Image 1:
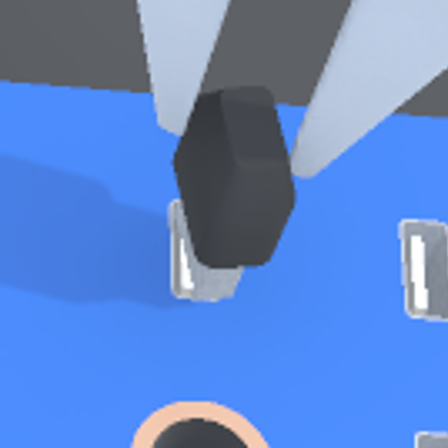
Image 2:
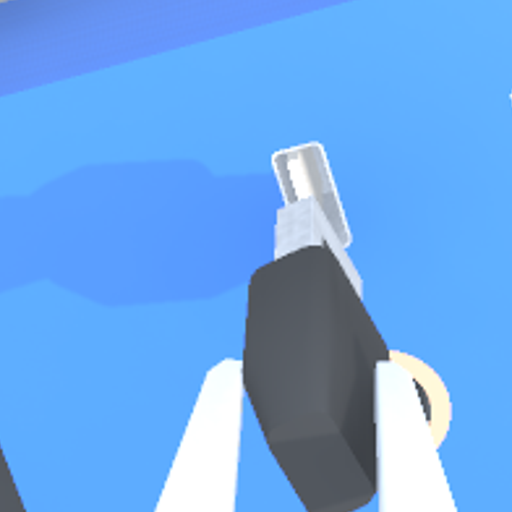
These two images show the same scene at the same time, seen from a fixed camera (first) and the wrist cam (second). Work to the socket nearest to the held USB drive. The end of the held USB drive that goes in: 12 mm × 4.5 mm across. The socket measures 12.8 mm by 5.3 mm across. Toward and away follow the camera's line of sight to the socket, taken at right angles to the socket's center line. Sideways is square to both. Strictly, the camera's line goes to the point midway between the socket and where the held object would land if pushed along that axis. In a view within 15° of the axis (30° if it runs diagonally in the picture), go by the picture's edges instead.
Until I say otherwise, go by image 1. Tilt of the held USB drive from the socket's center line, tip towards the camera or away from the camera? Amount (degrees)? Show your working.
Tip at (203, 254)
30 mm back along its center line: (251, 133)
If it were straight, that would be at (250, 126)
The difference has a component of 6.5 px towards the camera
At about 7.46 px/mm, that's 6.5 / 7.46 = 0.9 mm
Its tail end leans asin(0.9 / 30) = 2° that way, so its tip points away from the camera
Answer: Away, 2°

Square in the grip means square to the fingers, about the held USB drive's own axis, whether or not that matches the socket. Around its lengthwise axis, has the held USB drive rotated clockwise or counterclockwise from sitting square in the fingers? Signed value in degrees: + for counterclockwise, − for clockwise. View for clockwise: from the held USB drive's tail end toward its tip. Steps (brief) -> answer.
Across its tip, its midline runs from (184, 255) to (221, 252)
Square in the fingers, that would run from (184, 247) to (221, 260)
So it's rolled about 28° counterclockwise
Answer: +28

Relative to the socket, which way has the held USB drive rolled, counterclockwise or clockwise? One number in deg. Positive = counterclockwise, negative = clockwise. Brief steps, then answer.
Across its tip, its midline runs from (184, 255) to (221, 252)
Matched to the socket, that would run from (184, 252) to (222, 255)
So it's rolled about 11° counterclockwise
Answer: +11

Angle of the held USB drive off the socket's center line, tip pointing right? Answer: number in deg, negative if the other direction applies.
-1

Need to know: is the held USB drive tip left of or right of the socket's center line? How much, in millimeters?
Right, 1.0 mm

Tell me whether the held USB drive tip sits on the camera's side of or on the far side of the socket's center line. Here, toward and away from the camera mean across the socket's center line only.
Camera's side

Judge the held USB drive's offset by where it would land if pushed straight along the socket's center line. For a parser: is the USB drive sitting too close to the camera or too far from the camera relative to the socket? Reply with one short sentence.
It is too close to the camera.
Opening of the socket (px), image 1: (195, 250)
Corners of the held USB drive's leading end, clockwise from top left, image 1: (174, 210), (211, 207), (232, 297), (195, 301)
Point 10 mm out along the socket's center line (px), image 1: (210, 209)
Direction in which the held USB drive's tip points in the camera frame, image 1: [-0.02, 0.56, 0.83]
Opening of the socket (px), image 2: (311, 199)
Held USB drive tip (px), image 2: (319, 244)
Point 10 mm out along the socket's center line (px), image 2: (310, 251)
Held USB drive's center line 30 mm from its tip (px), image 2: (320, 455)
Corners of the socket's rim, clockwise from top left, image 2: (273, 155), (318, 143), (350, 243), (305, 254)
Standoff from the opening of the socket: 4.4 mm
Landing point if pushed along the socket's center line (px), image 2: (319, 222)
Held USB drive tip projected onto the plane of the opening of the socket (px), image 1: (196, 271)

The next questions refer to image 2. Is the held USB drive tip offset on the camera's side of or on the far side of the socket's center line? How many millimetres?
Far side, 2.8 mm

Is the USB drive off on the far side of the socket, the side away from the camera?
Yes
